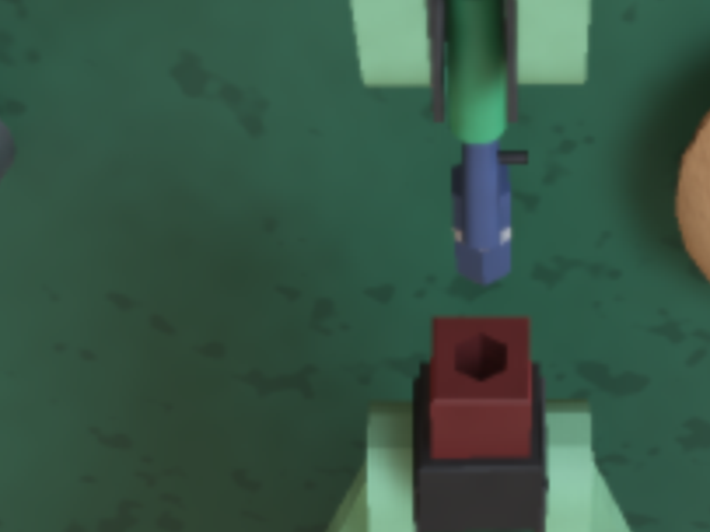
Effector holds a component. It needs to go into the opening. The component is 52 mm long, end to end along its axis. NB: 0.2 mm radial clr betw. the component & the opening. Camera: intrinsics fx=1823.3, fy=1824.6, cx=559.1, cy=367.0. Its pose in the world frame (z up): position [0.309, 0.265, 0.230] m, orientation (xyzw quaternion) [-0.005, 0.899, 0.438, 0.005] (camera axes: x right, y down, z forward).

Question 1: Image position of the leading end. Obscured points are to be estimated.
(484, 267)
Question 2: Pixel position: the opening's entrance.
(480, 357)
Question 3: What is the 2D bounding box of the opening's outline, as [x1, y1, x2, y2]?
[454, 334, 507, 380]
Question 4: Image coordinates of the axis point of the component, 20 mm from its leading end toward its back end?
(478, 121)
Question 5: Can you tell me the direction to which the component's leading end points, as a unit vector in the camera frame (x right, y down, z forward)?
[-0.01, 0.55, 0.83]
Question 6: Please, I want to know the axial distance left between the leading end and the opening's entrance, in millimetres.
23
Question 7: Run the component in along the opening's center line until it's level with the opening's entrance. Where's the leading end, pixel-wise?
(482, 407)
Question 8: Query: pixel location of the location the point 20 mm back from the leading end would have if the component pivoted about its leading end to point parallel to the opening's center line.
(485, 117)
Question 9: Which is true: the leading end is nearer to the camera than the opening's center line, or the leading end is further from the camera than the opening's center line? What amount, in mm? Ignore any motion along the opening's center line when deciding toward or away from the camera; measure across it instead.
6 mm nearer
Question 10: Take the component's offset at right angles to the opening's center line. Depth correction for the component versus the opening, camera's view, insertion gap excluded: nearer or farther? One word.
farther
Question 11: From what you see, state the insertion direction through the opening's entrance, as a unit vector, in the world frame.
[0.04, 1.00, -0.05]
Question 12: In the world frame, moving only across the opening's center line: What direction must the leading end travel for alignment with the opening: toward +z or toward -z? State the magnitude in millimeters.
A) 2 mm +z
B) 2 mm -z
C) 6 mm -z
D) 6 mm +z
C
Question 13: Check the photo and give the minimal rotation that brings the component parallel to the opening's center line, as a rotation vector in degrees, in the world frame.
[1, 0, -2]
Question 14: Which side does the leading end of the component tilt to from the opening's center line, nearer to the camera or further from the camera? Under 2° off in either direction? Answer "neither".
neither
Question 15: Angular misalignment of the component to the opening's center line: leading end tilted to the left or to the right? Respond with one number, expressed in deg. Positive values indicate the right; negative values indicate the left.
2
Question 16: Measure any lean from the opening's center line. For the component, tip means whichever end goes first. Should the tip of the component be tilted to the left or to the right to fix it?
The tip should be tilted to the left.
